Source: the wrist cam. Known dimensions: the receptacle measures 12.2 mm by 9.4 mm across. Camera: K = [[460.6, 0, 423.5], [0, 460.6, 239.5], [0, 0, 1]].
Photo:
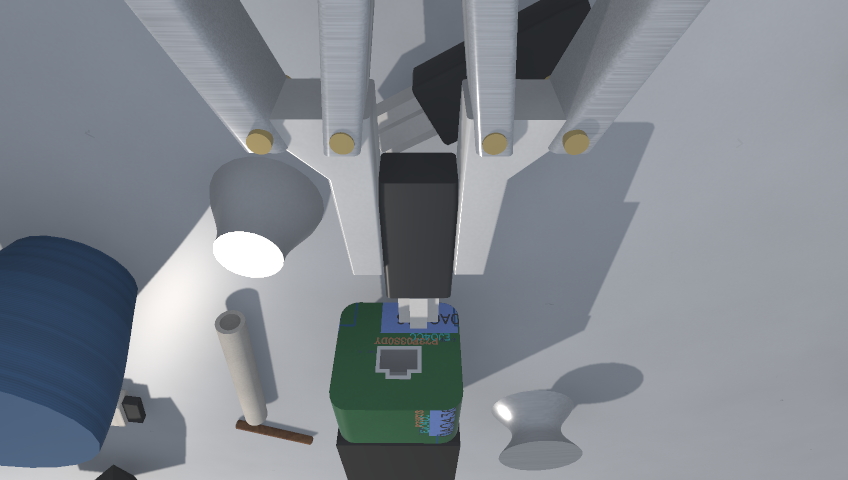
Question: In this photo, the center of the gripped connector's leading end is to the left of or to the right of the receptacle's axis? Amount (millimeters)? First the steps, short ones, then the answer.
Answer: Tip at (418, 313), receptacle at (398, 359)
Gap along the axis ≈ 17.1 mm
Pushed straight in, it lands at (418, 343)
Its miss has a component of 20.2 px to the right
Scale that way ≈ 3.05 px/mm
Offset = 20.2 / 3.05 = 6.6 mm
=> right, 6.6 mm

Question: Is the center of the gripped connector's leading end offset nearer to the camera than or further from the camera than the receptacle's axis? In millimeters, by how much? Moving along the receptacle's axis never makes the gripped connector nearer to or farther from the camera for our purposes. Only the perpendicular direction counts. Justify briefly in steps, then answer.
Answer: Tip at (418, 313), receptacle at (398, 359)
Gap along the axis ≈ 17.1 mm
Pushed straight in, it lands at (418, 343)
Its miss has a component of 14.9 px further from the camera
Scale that way ≈ 2.7 px/mm
Offset = 14.9 / 2.7 = 5.5 mm
=> further, 5.5 mm

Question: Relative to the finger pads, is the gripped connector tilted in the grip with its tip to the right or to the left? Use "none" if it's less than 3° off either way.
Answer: none

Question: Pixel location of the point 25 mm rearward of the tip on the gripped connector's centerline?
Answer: (418, 259)

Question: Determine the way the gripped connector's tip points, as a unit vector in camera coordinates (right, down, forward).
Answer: [-0.01, 0.70, 0.72]

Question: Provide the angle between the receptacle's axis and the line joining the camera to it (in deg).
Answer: 30°

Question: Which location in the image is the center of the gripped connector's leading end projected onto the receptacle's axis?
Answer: (397, 329)
